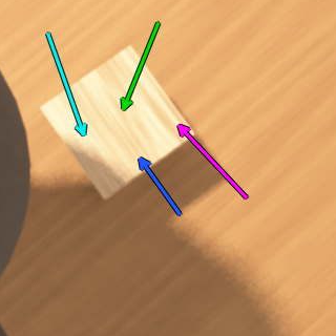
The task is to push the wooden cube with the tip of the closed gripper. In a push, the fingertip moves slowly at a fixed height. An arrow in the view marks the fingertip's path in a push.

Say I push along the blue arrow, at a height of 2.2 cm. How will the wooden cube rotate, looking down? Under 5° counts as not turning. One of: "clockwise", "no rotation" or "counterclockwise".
no rotation
